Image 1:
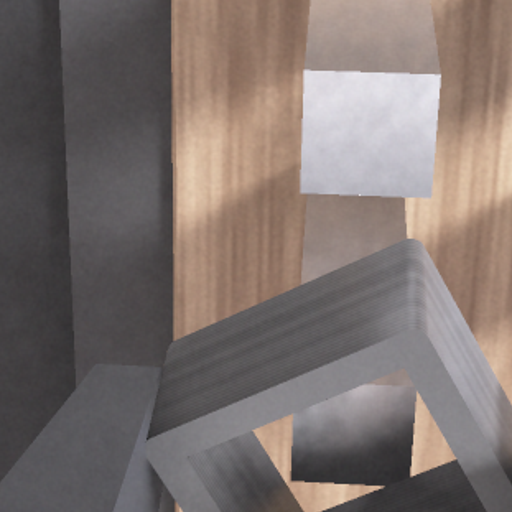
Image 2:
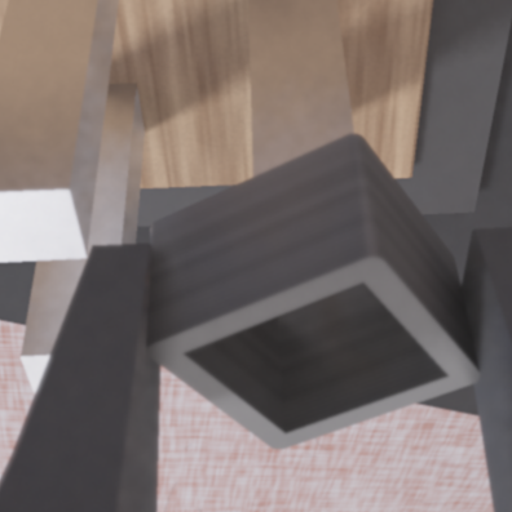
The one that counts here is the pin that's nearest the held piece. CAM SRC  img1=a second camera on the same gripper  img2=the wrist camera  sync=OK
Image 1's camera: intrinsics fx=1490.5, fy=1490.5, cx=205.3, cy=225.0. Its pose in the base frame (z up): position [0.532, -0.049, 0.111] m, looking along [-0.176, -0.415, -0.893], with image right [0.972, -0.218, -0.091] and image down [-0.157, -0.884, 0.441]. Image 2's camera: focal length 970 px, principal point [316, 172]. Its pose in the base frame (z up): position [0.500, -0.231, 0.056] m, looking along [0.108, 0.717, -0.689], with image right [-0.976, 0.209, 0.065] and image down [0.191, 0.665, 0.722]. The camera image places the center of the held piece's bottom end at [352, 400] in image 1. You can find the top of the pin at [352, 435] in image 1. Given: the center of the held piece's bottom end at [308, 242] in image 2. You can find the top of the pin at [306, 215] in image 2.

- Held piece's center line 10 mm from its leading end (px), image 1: [350, 453]
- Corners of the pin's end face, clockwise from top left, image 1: [293, 380], [417, 386], [409, 487], [290, 481]
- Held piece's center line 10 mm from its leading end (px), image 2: [314, 305]
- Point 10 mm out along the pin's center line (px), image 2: [311, 278]
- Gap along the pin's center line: 0 mm
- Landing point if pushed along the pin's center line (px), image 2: [308, 239]
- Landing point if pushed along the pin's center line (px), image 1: [352, 397]
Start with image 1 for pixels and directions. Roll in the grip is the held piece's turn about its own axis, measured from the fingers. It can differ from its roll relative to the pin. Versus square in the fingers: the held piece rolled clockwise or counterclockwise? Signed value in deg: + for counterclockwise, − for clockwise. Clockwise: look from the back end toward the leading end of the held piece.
29.6
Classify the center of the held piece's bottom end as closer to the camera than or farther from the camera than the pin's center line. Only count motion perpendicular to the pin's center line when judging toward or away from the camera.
Closer
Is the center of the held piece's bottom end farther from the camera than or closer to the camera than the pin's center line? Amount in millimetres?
5 mm closer
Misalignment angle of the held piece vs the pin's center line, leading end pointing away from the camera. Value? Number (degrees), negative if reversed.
0.2
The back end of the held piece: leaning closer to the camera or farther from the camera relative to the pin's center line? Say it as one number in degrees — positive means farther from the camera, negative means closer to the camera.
-0.2
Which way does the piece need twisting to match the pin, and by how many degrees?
Clockwise, 29.6°
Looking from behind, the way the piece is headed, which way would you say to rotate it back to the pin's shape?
Clockwise.
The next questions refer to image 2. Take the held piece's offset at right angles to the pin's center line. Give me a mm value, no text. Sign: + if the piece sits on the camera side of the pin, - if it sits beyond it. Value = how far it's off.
-5
